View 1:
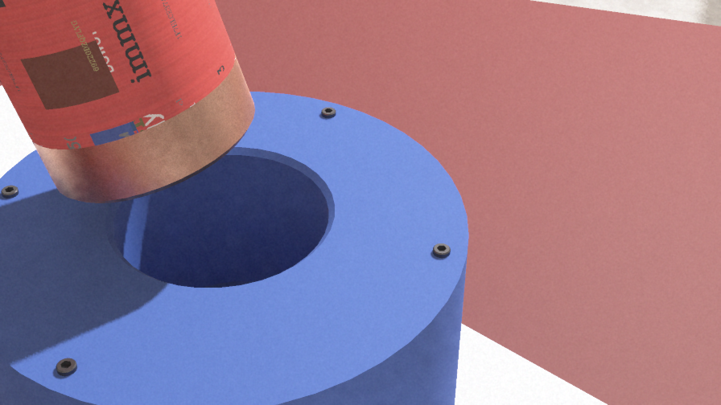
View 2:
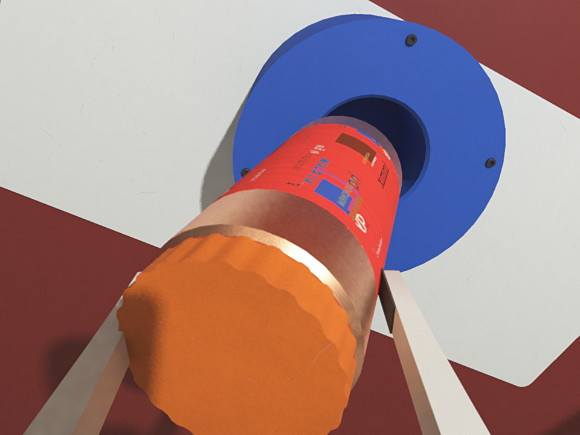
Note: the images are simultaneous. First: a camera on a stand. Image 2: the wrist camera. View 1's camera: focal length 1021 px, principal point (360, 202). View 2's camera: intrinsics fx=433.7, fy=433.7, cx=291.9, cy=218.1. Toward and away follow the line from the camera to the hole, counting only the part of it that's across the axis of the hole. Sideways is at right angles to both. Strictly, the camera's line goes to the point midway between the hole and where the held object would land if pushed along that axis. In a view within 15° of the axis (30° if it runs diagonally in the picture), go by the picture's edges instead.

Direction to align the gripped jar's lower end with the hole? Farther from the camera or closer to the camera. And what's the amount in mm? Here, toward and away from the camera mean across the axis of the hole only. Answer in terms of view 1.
Closer, 6 mm
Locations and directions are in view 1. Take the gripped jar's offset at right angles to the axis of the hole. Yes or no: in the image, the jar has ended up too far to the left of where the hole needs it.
Yes
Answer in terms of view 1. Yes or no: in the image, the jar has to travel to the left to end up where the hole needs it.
No
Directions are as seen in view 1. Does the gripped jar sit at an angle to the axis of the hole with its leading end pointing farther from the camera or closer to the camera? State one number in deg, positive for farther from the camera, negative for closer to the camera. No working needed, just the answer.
-9
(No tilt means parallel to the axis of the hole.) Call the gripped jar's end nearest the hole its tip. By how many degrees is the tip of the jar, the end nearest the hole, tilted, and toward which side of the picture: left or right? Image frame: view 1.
15° to the right
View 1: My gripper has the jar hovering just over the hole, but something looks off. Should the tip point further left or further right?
Further left.
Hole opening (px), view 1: (221, 211)
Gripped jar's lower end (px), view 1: (157, 146)
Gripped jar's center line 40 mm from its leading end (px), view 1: (104, 28)
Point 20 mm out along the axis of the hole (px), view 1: (215, 160)
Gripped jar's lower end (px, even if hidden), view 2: (339, 176)
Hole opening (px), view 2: (367, 158)
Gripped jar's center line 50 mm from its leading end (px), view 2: (316, 214)
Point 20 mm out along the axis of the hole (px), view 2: (373, 170)
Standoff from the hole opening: 23 mm
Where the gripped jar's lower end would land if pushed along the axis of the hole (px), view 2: (335, 161)
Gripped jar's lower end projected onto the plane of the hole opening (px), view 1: (166, 206)
